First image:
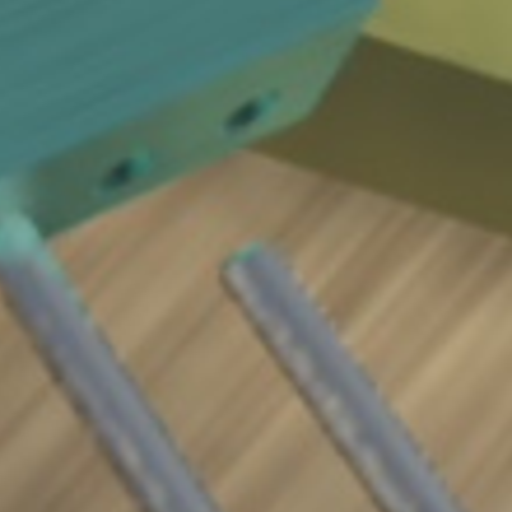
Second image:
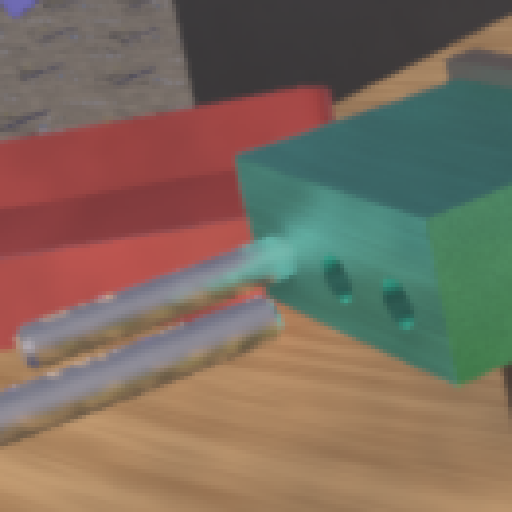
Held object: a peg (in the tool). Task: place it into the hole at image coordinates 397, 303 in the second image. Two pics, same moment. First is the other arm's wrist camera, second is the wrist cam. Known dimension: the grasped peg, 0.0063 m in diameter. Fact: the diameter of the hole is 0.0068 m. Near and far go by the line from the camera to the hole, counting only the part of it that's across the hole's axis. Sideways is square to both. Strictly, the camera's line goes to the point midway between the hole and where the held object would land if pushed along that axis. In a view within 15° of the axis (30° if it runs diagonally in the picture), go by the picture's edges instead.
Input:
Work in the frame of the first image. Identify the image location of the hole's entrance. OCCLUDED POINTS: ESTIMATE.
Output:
(249, 112)
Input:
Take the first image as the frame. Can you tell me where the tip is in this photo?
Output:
(241, 253)
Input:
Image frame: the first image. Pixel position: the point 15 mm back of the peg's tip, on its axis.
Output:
(334, 385)
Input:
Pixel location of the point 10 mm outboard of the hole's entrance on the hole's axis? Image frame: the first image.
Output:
(309, 193)
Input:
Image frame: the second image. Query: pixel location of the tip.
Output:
(273, 315)
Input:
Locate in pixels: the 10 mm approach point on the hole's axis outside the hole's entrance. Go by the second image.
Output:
(330, 331)
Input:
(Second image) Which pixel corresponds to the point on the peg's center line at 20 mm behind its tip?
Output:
(133, 370)
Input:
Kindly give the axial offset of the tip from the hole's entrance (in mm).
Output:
12.4
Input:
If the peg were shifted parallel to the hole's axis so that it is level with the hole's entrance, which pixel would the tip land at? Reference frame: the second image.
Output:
(355, 282)
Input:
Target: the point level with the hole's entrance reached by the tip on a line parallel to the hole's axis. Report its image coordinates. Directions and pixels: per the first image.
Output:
(168, 149)
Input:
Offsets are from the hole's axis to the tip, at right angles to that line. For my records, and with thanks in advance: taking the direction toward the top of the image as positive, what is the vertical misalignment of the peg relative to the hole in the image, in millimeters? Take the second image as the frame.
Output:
+4.6 mm
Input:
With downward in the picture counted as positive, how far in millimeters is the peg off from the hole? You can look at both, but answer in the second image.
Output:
-4.6 mm
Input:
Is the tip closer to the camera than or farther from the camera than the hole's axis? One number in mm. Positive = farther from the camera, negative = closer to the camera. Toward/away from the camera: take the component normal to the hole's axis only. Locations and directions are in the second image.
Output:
8.6
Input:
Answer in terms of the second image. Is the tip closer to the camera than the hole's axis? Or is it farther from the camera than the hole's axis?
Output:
farther
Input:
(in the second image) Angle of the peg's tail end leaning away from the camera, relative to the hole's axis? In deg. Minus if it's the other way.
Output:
0.0
